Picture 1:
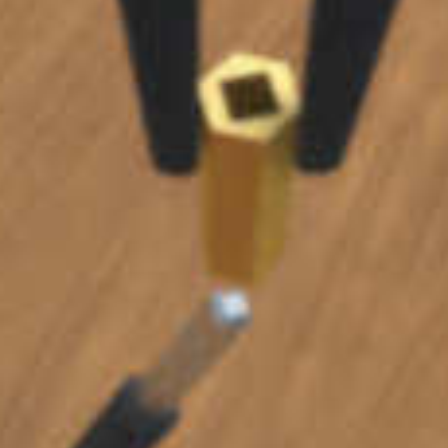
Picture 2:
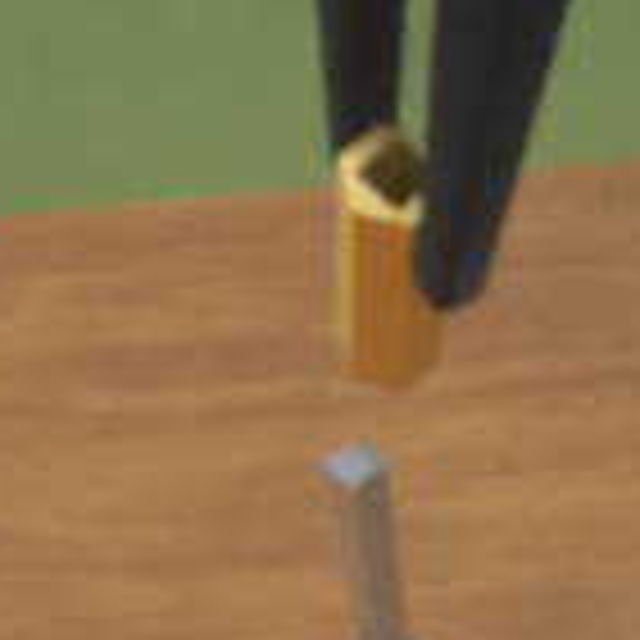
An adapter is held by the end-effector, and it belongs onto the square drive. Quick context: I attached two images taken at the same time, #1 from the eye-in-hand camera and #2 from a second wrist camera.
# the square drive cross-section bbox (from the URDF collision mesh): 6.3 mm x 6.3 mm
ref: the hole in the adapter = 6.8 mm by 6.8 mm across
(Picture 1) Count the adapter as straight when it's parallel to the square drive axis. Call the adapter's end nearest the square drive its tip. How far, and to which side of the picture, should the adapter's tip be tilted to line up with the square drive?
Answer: 18° to the left
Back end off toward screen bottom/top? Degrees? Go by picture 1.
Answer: Toward screen top, 2°
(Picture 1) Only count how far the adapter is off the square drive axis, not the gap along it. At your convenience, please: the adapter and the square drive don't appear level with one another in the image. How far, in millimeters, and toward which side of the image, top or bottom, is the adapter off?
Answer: Toward the bottom, 3.4 mm
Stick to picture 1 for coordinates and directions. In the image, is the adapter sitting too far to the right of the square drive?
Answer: No
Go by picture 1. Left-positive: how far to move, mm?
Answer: -8.8 mm
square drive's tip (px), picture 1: [234, 304]
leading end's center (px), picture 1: [239, 248]
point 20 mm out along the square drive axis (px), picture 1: [277, 255]
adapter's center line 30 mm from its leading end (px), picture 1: [246, 138]
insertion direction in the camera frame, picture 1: [-0.32, 0.45, 0.83]
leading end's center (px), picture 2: [388, 348]
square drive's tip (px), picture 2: [354, 457]
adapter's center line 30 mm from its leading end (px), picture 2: [395, 222]
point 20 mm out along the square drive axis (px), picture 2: [338, 357]
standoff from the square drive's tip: 27.2 mm
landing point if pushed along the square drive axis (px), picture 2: [406, 487]
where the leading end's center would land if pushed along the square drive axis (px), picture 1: [184, 317]
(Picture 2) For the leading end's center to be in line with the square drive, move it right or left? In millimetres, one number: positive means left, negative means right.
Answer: 6.6
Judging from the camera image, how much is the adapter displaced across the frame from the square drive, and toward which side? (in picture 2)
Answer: 6.6 mm toward the right
